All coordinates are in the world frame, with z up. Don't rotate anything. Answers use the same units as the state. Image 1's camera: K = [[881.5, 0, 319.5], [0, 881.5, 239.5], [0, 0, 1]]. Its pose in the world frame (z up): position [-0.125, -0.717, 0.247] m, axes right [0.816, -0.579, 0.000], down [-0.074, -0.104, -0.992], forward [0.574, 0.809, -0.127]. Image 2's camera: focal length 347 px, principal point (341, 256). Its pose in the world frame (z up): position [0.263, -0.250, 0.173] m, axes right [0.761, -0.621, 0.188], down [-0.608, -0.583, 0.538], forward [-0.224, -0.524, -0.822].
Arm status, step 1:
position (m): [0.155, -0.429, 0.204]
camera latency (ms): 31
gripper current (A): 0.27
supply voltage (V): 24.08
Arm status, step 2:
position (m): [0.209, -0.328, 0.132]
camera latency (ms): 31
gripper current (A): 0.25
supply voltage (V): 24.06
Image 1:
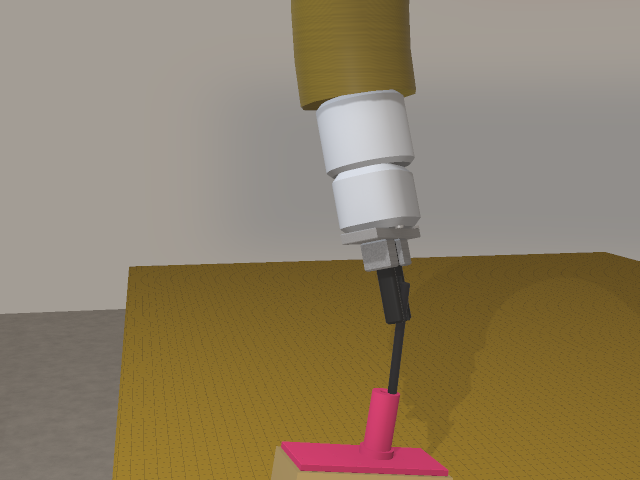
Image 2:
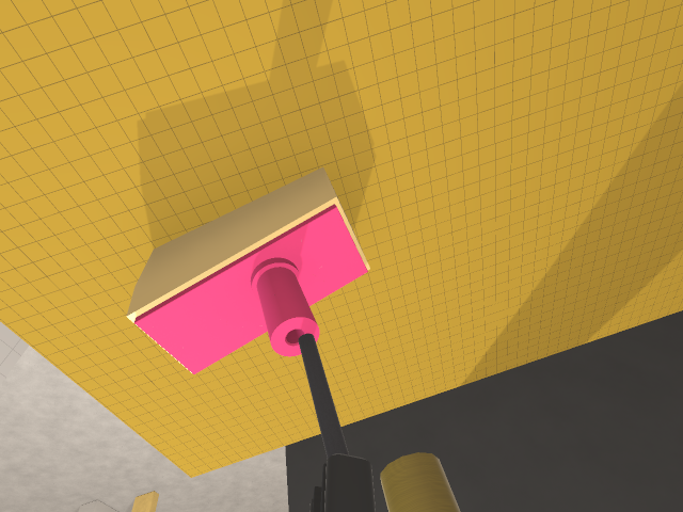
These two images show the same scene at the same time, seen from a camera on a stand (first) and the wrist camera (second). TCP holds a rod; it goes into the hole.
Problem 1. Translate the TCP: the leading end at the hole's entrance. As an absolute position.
[0.207, -0.325, 0.132]
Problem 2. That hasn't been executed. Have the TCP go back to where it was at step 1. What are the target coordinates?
[0.155, -0.429, 0.204]
